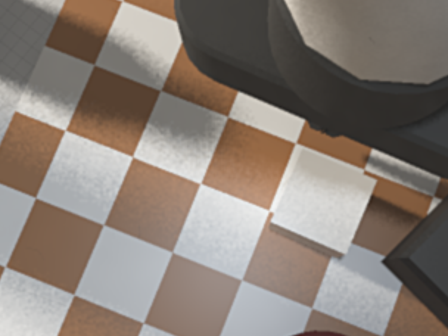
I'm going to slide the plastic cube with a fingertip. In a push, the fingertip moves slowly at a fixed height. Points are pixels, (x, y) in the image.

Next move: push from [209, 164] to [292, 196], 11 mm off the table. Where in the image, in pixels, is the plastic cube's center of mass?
[320, 205]

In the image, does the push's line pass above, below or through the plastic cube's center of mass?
Through it

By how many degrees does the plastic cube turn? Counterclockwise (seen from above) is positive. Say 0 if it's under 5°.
0
